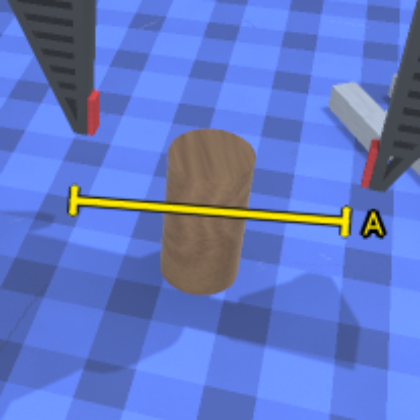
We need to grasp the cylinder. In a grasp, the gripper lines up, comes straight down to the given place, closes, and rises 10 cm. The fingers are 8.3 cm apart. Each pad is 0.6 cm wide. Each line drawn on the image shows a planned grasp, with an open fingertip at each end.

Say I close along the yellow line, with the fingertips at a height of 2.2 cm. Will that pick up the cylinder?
Yes
